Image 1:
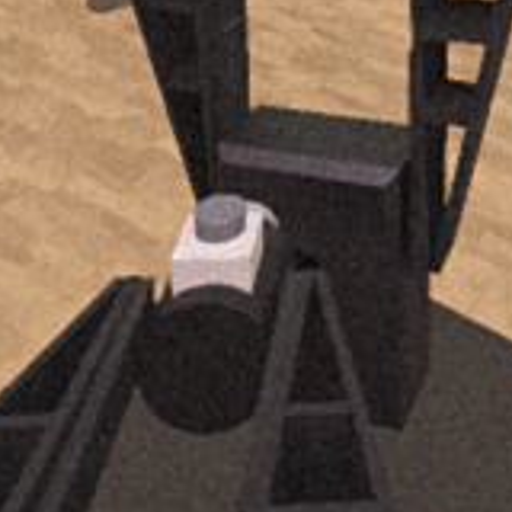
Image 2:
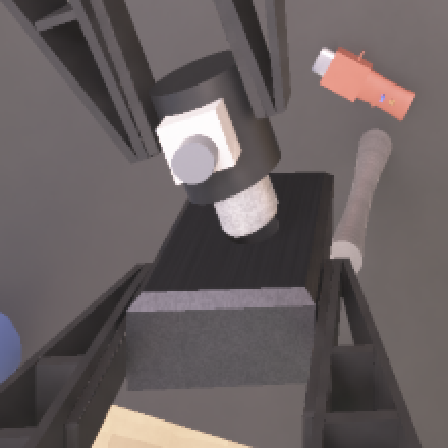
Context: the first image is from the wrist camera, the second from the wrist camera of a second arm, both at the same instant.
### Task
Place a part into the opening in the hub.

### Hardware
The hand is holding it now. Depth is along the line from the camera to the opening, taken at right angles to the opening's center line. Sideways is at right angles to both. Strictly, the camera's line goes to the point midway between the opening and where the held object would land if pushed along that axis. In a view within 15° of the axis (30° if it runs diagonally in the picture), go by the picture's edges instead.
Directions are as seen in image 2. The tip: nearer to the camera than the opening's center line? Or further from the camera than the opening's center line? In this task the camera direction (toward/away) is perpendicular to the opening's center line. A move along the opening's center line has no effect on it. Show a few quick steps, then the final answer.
Image 2: tip at (252, 219), opening at (252, 228)
Image 1: tip at (247, 230), opening at (294, 280)
Let g be the gap along the axis, d the offset away from image 2's camera, and s the offset to the right in image 2
s ≈ 0.0 mm
In image 2 it looks 1.5 mm out along the axis: 0.86 g + 0.52 d = 1.5
In image 1 it looks -10.5 mm across the axis (right is positive): 0.71 d - 0.71 s = -10.5
Solving: g = 10.7 mm, d = -14.8 mm
So: nearer

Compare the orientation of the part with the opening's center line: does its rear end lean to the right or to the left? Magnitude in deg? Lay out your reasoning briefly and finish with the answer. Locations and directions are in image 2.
Tip at (252, 219)
30 mm back along its center line: (199, 73)
If it were straight, that would be at (252, 64)
The difference has a component of 53.9 px to the left
At about 5.64 px/mm, that's 53.9 / 5.64 = 9.6 mm
Its rear end leans asin(9.6 / 30) = 19° that way, so its tip points to the right
So: left, 19°

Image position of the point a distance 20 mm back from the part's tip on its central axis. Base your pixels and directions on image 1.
(222, 314)

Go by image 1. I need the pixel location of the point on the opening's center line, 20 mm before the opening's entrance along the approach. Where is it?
(235, 362)

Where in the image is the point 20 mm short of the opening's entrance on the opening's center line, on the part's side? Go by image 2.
(252, 136)

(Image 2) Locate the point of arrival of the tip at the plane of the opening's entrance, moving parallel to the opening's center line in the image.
(252, 273)

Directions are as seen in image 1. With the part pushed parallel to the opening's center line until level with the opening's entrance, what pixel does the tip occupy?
(278, 194)

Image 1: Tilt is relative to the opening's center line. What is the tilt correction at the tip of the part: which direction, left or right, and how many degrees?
Right, 15°

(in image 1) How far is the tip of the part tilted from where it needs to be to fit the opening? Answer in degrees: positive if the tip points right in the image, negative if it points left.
-15°
